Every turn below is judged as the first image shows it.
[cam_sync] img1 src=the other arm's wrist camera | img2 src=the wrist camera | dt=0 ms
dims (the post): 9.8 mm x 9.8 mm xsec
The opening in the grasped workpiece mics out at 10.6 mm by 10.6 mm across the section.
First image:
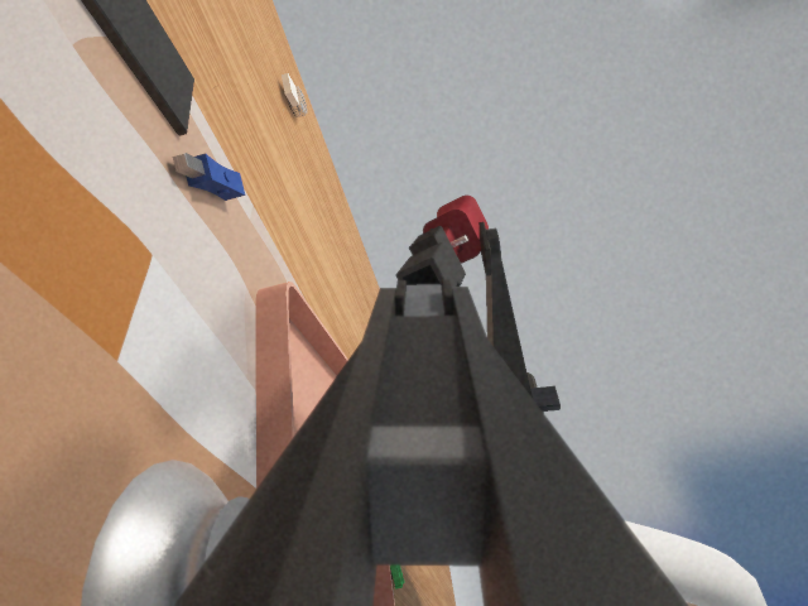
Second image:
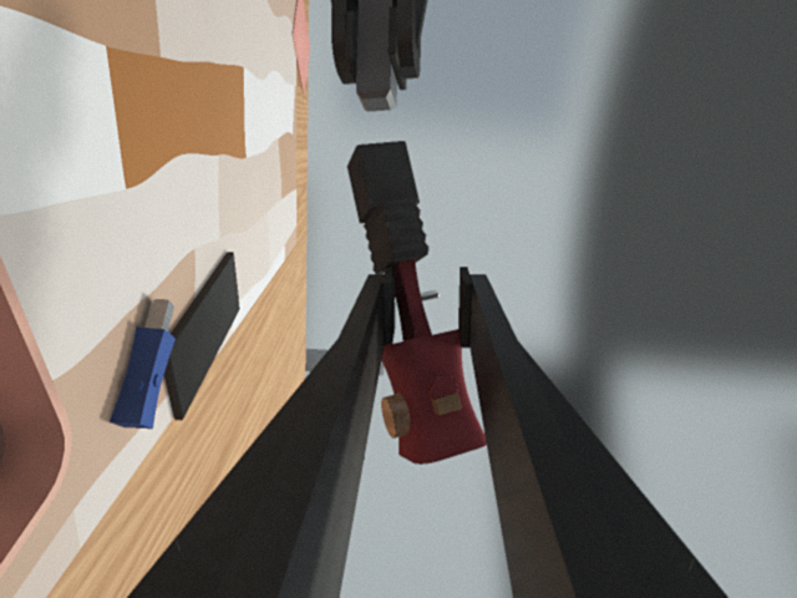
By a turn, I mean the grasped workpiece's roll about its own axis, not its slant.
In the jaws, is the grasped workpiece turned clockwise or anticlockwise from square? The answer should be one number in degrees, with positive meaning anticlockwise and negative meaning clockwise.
+21
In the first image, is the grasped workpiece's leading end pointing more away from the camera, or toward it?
Toward
